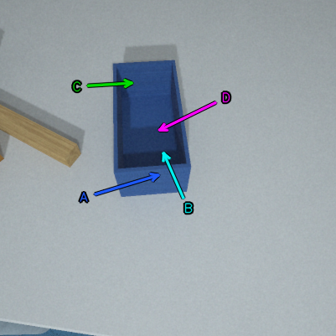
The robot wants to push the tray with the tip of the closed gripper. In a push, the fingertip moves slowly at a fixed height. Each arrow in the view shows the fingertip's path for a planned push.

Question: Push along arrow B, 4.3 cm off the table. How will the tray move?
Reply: It slides along with almost no turn.
